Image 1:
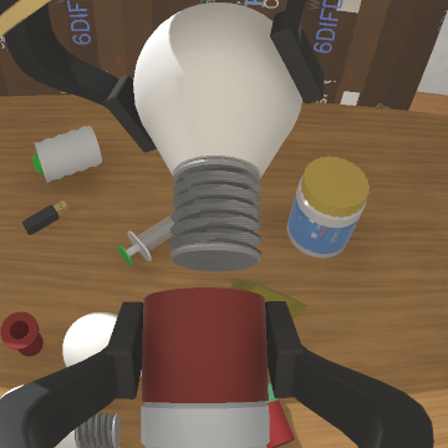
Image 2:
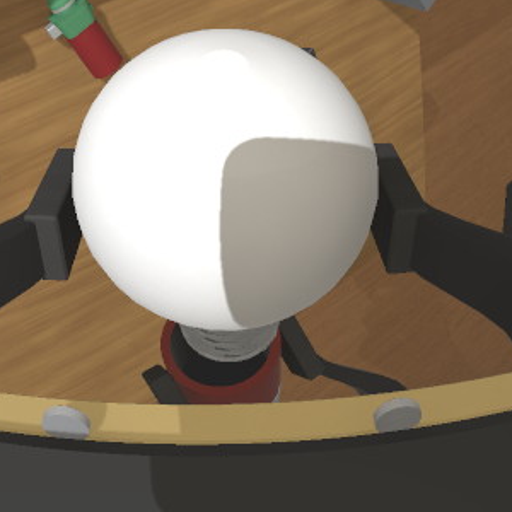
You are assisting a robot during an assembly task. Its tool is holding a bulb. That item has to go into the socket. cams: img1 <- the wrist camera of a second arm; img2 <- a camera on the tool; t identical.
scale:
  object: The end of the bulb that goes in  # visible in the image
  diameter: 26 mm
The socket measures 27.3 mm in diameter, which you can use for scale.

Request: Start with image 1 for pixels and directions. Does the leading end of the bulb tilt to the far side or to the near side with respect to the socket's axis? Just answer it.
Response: far side
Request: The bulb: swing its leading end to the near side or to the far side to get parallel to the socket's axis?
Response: near side
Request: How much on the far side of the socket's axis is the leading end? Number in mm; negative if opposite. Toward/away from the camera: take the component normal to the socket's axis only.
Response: -0.7
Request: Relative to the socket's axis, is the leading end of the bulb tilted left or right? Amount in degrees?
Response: 2 deg left
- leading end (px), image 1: (215, 261)
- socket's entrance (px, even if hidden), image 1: (204, 301)
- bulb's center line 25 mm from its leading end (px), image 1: (216, 179)
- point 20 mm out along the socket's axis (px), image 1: (204, 232)
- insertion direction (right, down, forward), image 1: [0.01, 0.91, -0.41]
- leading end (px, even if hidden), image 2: (228, 319)
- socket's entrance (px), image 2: (220, 341)
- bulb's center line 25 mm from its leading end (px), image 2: (227, 272)
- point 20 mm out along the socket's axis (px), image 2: (214, 307)
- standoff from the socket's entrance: 11.1 mm
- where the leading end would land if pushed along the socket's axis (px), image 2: (231, 337)
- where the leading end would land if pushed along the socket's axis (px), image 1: (215, 301)
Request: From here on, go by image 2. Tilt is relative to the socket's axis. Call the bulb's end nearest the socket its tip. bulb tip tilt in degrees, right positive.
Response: -3
